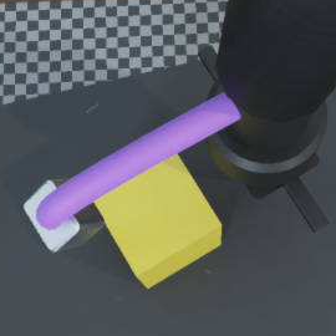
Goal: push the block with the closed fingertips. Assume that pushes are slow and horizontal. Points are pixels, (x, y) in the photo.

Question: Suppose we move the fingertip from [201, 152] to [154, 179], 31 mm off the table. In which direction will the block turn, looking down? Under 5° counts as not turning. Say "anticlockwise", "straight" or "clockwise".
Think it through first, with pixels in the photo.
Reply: In the photo, it goes mostly left.
The center of mass is at [159, 221].
The push's line passes above the center of mass.
Pushing left, above the center of mass, turns it counterclockwise.
Answer: anticlockwise
